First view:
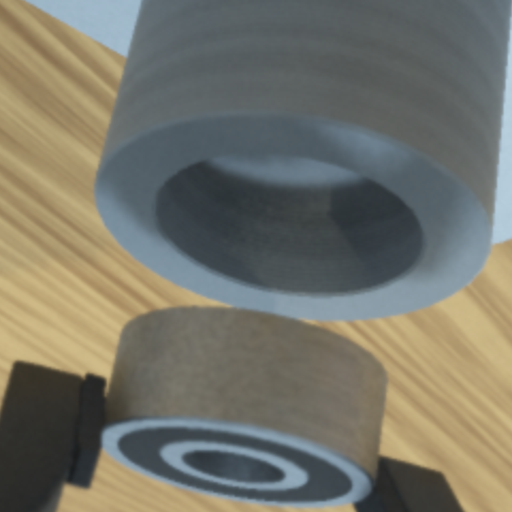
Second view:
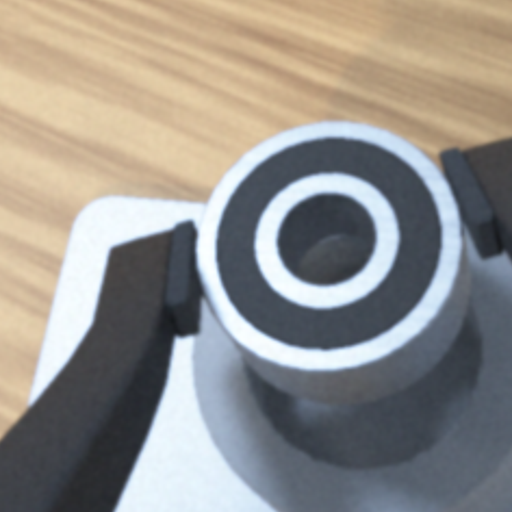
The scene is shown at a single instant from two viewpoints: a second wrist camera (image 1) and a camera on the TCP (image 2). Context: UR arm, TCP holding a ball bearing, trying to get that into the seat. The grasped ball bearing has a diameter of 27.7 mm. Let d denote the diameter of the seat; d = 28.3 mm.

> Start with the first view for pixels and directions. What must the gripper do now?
Swing the ball bearing's tail end 2.9 degrees towards the camera, pivoting on its leading end. Shift the ball bearing 0.0012 m right and 0.0032 m towards the camera. Then slide it straight in.

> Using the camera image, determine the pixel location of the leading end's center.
(251, 362)

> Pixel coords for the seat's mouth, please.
(286, 232)

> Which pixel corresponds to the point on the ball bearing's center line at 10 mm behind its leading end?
(235, 455)

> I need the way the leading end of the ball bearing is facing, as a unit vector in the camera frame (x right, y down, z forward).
[0.19, -0.90, 0.38]

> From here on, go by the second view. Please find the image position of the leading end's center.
(342, 279)

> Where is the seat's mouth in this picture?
(360, 344)

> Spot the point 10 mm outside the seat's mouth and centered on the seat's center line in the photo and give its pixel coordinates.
(350, 319)

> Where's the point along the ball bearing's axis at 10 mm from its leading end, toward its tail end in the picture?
(328, 243)

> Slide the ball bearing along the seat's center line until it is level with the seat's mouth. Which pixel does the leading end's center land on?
(357, 317)

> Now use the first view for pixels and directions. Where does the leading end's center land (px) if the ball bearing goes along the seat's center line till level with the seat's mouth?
(272, 245)

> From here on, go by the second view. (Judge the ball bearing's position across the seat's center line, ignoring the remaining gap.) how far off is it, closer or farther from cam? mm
farther, 3.3 mm
